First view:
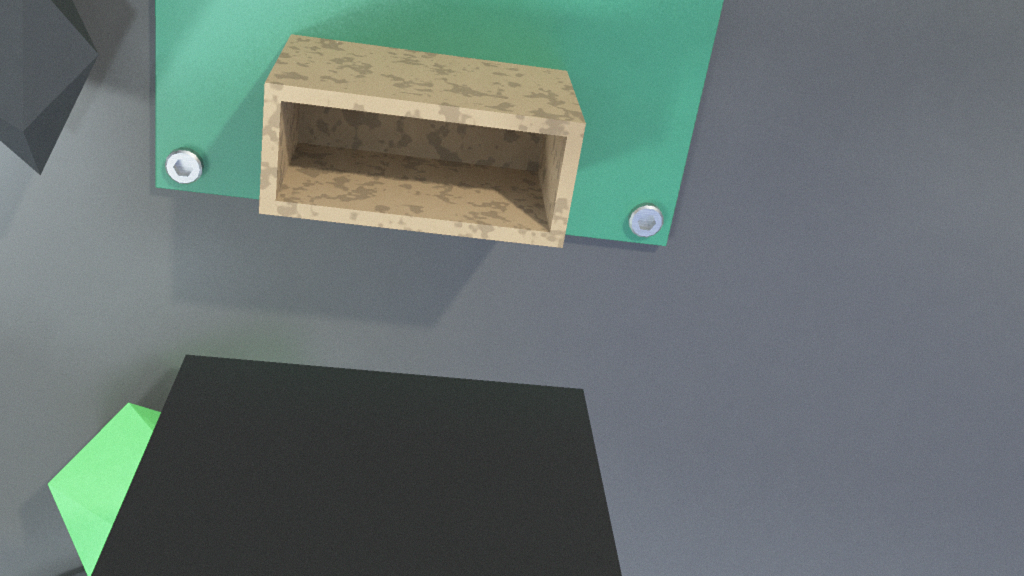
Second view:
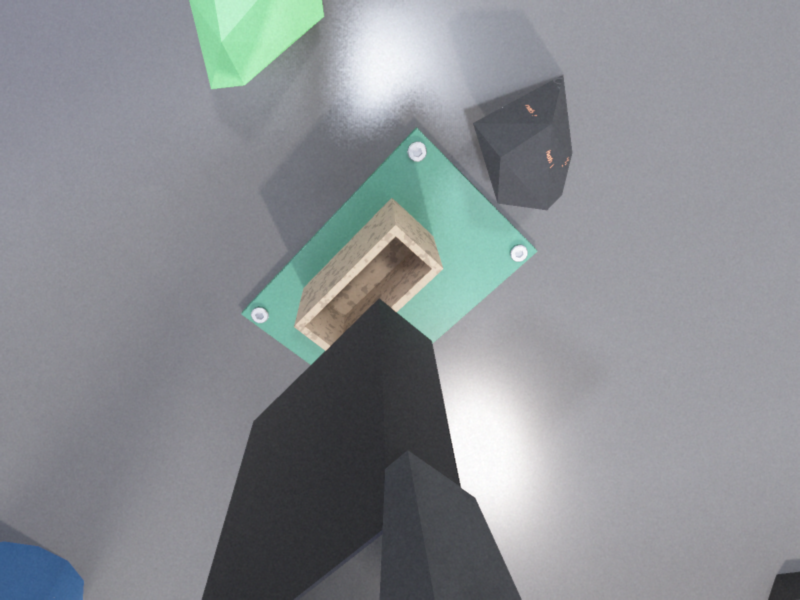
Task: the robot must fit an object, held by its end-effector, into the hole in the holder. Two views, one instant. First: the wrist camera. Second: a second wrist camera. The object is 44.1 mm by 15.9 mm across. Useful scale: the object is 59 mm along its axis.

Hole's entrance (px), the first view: (420, 169)
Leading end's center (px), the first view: (382, 429)
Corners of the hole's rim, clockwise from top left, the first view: (280, 100), (567, 136), (550, 232), (275, 200)
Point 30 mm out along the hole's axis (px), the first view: (415, 248)
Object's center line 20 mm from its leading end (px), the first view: (371, 546)
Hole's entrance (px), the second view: (367, 298)
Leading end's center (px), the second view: (339, 381)
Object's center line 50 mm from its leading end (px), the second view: (323, 582)
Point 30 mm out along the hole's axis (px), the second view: (366, 345)
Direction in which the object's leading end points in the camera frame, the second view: [-0.05, -0.46, 0.89]
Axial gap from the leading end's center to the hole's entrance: 58 mm
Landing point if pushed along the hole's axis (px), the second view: (348, 276)
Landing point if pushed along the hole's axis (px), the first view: (402, 224)
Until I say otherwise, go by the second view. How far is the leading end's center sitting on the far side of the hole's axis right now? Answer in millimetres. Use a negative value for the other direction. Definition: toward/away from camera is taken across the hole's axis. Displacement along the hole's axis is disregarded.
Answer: -8
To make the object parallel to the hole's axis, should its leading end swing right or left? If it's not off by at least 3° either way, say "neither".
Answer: neither
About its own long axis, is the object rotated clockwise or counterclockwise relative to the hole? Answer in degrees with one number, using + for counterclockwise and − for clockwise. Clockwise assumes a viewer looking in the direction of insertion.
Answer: 1
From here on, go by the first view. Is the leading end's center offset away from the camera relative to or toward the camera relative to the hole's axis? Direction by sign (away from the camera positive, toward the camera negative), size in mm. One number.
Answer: 10
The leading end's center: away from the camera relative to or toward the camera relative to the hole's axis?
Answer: Away
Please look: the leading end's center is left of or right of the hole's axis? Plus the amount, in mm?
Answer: Left, 2 mm
